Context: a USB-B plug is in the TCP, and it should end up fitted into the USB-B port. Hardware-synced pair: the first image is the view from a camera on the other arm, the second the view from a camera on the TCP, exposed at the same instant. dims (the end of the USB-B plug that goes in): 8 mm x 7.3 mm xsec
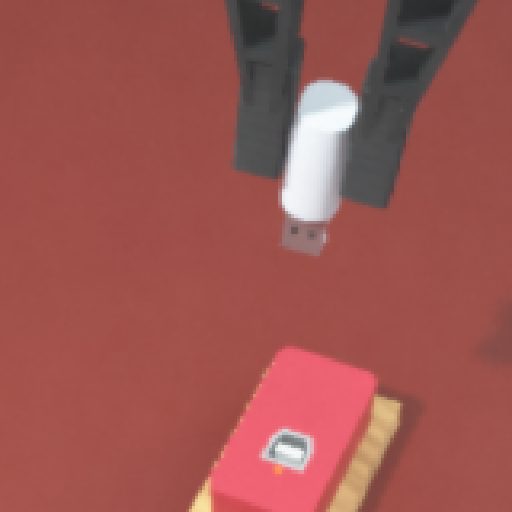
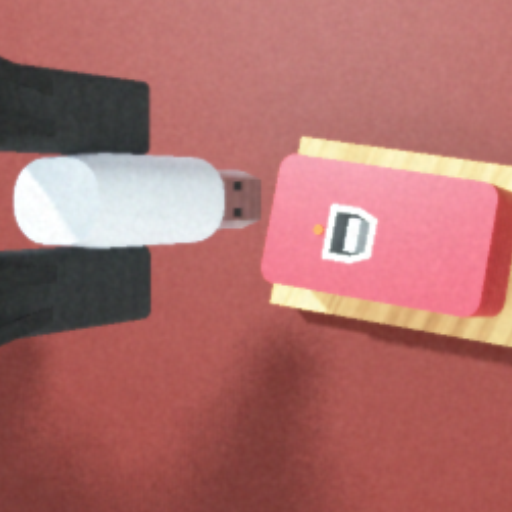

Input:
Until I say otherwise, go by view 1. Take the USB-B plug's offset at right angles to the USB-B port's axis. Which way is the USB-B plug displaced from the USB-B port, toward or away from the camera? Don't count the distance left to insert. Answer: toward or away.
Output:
away
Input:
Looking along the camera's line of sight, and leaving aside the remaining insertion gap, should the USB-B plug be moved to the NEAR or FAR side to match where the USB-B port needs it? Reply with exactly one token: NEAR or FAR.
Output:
NEAR
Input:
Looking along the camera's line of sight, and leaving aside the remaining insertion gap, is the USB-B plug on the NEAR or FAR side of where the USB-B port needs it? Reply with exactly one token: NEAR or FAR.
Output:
FAR
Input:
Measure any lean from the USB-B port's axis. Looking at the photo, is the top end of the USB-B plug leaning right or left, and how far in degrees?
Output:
Right, 6°
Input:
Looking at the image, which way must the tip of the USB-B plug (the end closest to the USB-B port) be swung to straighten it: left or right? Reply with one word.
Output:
right
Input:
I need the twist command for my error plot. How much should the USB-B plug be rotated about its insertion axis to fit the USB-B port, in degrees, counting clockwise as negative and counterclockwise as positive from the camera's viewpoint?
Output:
-8°
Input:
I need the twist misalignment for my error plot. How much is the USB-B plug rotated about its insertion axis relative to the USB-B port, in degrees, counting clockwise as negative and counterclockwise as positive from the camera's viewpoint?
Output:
8°
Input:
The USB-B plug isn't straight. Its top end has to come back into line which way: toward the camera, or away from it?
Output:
away
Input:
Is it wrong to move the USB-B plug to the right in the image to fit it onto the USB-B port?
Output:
Yes
